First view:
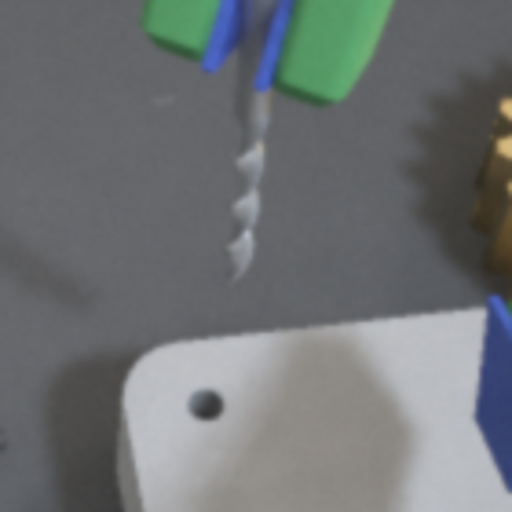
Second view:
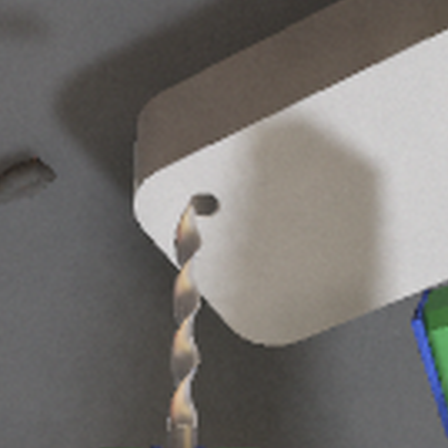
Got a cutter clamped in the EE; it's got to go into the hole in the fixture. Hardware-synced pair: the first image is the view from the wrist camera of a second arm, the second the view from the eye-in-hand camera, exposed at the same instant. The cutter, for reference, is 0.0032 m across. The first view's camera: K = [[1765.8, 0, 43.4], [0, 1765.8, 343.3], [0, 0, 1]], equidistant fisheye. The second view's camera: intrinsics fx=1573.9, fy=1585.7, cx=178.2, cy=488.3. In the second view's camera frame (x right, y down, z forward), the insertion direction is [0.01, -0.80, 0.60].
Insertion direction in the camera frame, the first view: [-0.02, 0.52, 0.85]
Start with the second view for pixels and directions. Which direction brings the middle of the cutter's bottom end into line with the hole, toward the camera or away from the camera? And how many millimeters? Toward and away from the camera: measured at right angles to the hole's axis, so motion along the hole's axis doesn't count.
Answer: Away, 9 mm
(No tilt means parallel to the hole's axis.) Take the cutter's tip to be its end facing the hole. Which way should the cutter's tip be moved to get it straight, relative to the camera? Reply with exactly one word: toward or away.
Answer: away
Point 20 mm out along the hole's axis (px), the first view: [226, 298]
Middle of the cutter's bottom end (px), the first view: [234, 270]
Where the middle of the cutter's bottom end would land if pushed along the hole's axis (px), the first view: [223, 330]
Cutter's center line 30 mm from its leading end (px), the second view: [182, 437]
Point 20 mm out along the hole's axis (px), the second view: [202, 325]
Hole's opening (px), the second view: [203, 205]
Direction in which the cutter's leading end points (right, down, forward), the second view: [0.03, -0.86, 0.51]
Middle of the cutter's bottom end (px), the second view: [189, 214]
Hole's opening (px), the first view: [205, 403]
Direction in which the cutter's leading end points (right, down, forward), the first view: [0.05, 0.44, 0.90]
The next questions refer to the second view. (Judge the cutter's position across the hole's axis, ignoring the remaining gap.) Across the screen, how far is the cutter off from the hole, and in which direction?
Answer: 2 mm to the left
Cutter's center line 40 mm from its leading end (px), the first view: [258, 36]
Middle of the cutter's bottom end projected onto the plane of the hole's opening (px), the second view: [190, 148]
